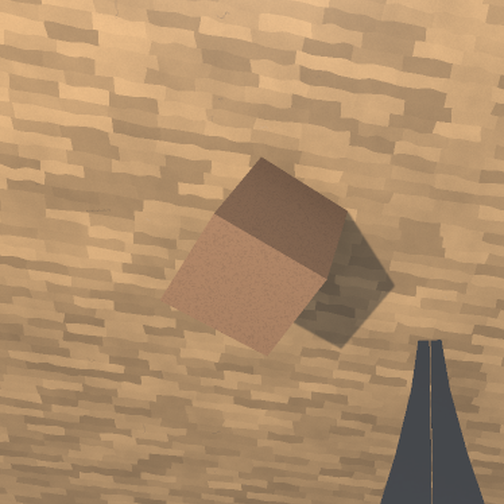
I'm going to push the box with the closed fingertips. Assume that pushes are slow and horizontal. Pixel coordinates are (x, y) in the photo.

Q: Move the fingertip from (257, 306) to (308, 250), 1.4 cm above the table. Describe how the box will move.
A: It slides, and turns counterclockwise by about 45° (seen from above).
